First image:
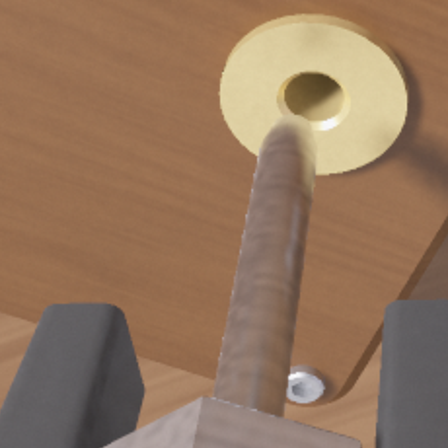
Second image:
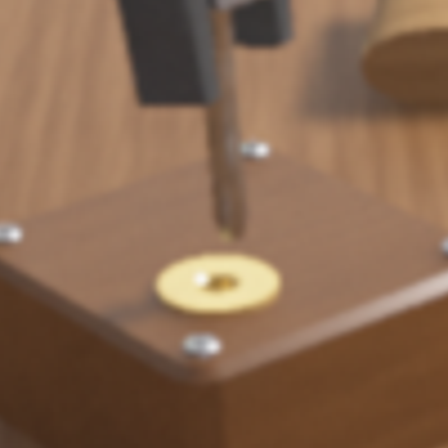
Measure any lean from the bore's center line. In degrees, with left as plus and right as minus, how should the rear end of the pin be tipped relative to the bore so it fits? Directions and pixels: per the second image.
-2°

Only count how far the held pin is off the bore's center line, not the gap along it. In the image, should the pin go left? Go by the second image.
Yes
